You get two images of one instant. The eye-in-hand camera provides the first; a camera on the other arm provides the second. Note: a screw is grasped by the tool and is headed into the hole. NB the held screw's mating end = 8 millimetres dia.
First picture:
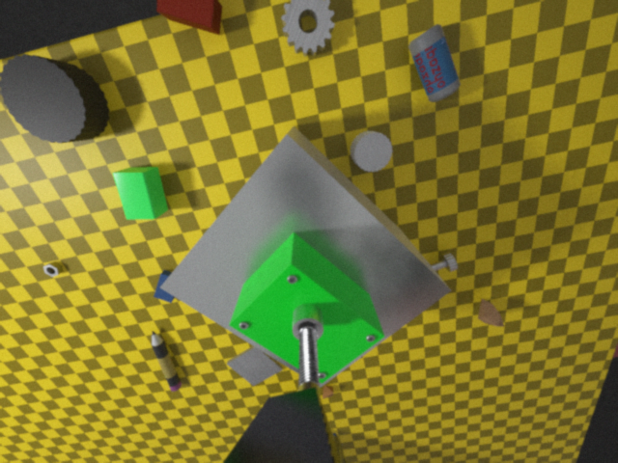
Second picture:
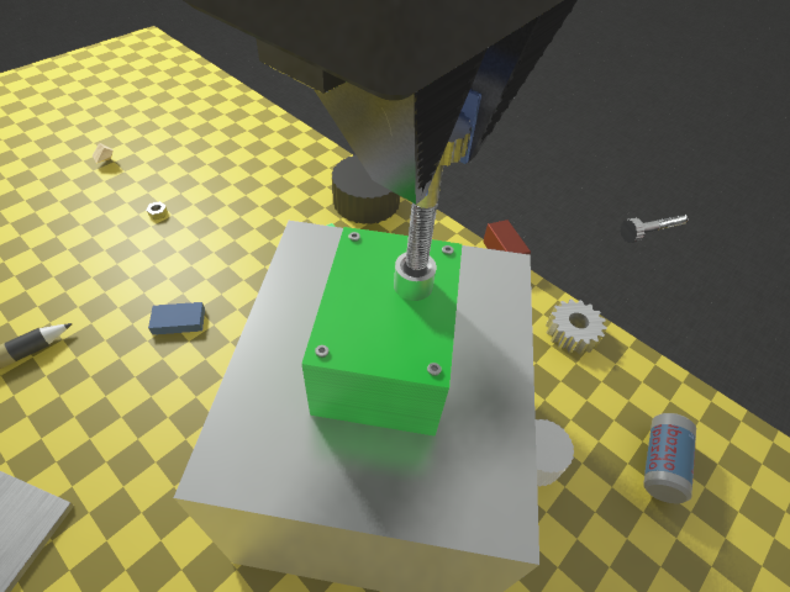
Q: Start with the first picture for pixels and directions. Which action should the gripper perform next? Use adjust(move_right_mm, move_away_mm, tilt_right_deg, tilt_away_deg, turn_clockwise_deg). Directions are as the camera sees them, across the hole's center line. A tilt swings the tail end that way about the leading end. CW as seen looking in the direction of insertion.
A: adjust(0.0, 0.2, 0, 0, 0)
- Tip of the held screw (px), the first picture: (307, 332)
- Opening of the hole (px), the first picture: (307, 330)
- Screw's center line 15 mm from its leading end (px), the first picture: (308, 359)
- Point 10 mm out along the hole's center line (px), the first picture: (308, 347)
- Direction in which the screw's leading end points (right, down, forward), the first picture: [-0.02, -0.42, 0.91]
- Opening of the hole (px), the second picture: (415, 265)
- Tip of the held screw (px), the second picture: (416, 262)
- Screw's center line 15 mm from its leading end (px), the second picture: (421, 231)
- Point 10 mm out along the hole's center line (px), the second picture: (418, 245)
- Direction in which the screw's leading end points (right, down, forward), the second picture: [-0.04, 0.62, 0.78]
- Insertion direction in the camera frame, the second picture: [-0.05, 0.62, 0.78]
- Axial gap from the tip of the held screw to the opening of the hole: 2 mm
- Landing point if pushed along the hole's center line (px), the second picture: (416, 265)
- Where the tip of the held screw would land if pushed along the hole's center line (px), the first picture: (307, 330)
